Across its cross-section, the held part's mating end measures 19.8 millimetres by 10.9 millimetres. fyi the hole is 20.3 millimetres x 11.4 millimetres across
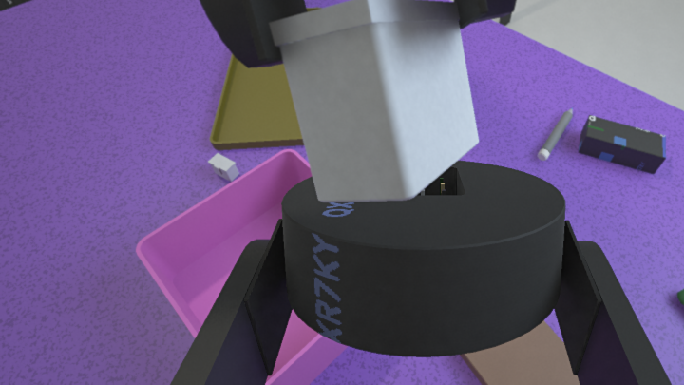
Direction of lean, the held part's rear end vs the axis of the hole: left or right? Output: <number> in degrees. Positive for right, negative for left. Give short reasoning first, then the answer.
Leading end at (408, 169)
10 mm back along its center line: (390, 80)
If it were straight, that would be at (408, 79)
The difference has a component of 17.7 px left
At about 9.28 px/mm, that's 17.7 / 9.28 = 1.9 mm
Its rear end leans asin(1.9 / 10) = 11° that way, so its leading end points right
=> -11
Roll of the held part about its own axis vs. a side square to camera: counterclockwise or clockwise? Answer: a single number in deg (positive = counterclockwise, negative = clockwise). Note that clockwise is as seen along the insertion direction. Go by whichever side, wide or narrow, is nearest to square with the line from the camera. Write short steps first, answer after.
Across its leading end, its midline runs from (368, 171) to (453, 166)
Square to the camera, that would run from (360, 179) to (456, 159)
So it's rolled about 30° clockwise
=> -30
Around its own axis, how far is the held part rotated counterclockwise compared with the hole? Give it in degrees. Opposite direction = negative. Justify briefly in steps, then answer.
Across its leading end, its midline runs from (368, 171) to (453, 166)
Matched to the hole, that would run from (361, 178) to (456, 159)
So it's rolled about 26° clockwise
=> -26
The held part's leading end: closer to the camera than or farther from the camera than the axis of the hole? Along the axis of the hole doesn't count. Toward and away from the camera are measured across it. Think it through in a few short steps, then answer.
Leading end at (408, 169), hole at (432, 179)
Gap along the axis ≈ 11.9 mm
Pushed straight in, it lands at (409, 267)
Its miss has a component of 81.6 px closer to the camera
Scale that way ≈ 2.18 px/mm
Offset = 81.6 / 2.18 = 37.4 mm
=> Closer
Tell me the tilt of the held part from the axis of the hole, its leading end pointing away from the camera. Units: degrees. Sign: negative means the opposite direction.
0
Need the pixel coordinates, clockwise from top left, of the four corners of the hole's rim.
(406, 167), (456, 167), (466, 195), (402, 195)
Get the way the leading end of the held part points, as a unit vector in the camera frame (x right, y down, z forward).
[0.18, 0.96, 0.20]
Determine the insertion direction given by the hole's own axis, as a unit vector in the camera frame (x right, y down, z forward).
[-0.01, 0.98, 0.19]
